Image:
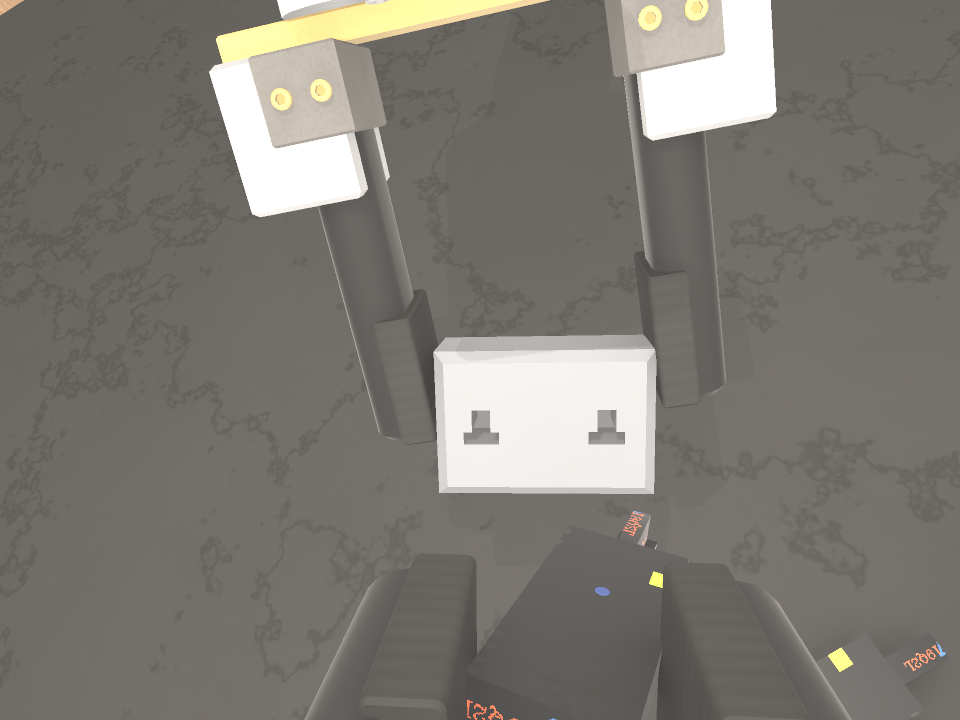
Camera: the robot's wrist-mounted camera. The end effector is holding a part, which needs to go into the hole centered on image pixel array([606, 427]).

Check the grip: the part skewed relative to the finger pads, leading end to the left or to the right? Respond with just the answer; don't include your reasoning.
Right
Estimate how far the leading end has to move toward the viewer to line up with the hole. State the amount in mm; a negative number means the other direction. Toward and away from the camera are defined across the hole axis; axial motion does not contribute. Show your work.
Leading end at (639, 529), hole at (606, 427)
Gap along the axis ≈ 26.7 mm
Pushed straight in, it lands at (623, 478)
Its miss has a component of 53.5 px away from the viewer
Scale that way ≈ 4.4 px/mm
Offset = 53.5 / 4.4 = 12.2 mm
Answer: 12.2
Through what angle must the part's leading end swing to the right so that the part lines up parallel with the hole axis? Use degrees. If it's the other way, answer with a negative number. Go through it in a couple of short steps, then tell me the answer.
Leading end at (639, 529)
50 mm back along its center line: (558, 697)
If it were straight, that would be at (698, 714)
The difference has a component of 130.4 px to the left
At about 8.58 px/mm, that's 130.4 / 8.58 = 15.2 mm
Its rear end leans asin(15.2 / 50) = 18° that way, so its leading end points to the right
Answer: -18
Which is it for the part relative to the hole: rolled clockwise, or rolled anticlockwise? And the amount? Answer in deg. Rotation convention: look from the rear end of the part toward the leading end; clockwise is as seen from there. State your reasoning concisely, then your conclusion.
Across its leading end, its midline runs from (621, 524) to (658, 534)
Matched to the hole, that would run from (620, 526) to (658, 532)
So it's rolled about 8° clockwise
Answer: Clockwise, 8°
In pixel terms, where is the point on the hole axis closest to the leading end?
(620, 468)
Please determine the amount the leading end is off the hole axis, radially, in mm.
12.2 mm
